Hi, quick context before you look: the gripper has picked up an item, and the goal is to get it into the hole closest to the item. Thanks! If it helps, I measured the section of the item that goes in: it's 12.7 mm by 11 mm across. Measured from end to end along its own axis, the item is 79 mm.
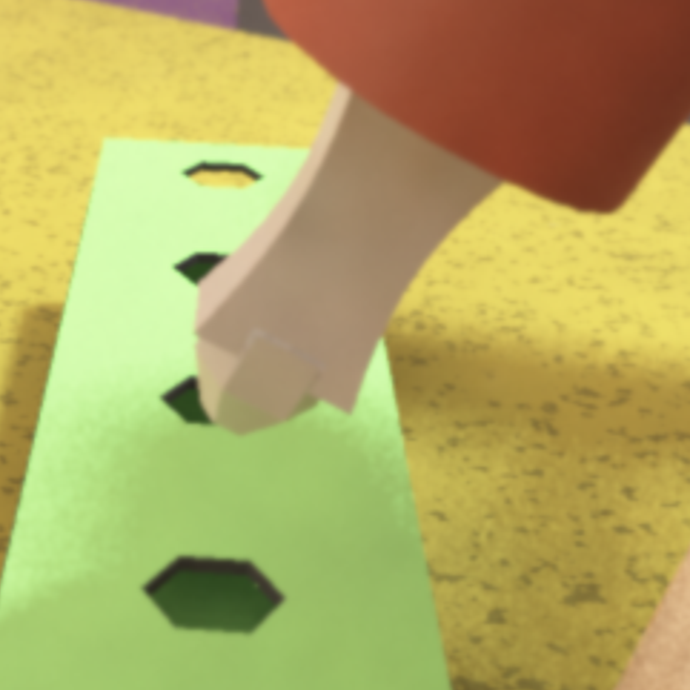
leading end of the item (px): [227, 416]
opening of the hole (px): [213, 593]
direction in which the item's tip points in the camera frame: [-0.45, 0.76, 0.46]
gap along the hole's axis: 17.0 mm
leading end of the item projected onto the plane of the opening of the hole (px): [215, 570]

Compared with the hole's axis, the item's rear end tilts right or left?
right

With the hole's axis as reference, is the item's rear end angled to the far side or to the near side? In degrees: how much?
near side, 1°

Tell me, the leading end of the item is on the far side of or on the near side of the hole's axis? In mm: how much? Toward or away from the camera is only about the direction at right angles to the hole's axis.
far side, 3.9 mm

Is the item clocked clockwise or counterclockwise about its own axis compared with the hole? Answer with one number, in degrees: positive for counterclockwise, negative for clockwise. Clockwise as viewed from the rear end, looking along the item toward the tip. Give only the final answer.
-1
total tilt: 26°
